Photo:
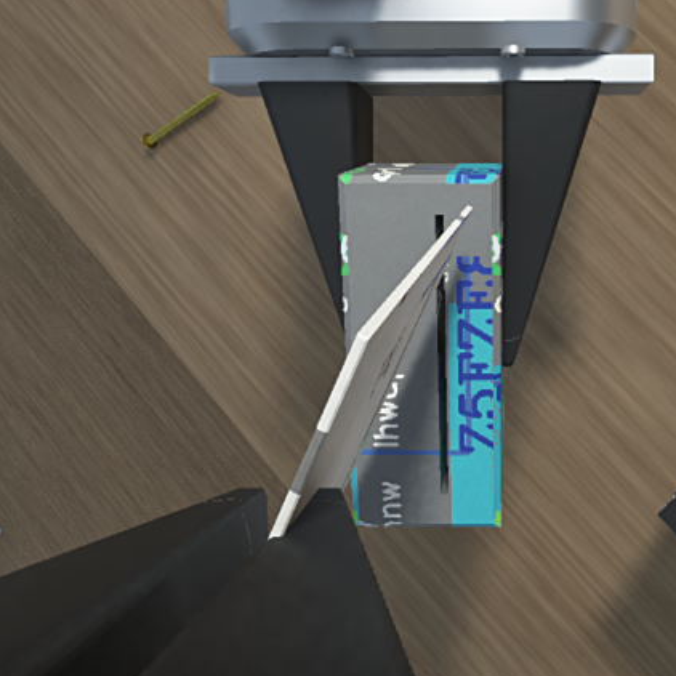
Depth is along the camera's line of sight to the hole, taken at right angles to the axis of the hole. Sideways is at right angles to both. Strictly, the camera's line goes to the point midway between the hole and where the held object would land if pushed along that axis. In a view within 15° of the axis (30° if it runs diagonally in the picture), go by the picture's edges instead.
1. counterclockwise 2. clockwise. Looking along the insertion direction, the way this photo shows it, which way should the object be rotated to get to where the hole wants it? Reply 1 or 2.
1
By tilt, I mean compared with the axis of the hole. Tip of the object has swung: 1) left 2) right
2
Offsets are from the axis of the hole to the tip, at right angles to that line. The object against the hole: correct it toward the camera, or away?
away
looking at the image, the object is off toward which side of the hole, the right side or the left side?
the left side
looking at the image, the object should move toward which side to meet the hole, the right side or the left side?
the right side
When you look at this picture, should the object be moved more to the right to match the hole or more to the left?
right
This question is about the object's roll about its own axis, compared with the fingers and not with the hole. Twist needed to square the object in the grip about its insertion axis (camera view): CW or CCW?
CCW
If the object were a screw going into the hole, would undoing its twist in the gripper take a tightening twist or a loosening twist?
It would take a loosening twist of 25 degrees.
